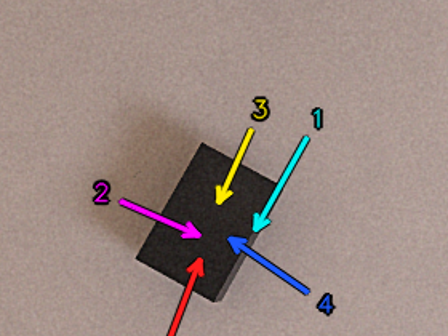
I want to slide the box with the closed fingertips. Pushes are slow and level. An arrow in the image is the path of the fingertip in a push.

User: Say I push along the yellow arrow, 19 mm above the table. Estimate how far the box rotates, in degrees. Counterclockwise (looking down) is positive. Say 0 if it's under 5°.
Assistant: 0
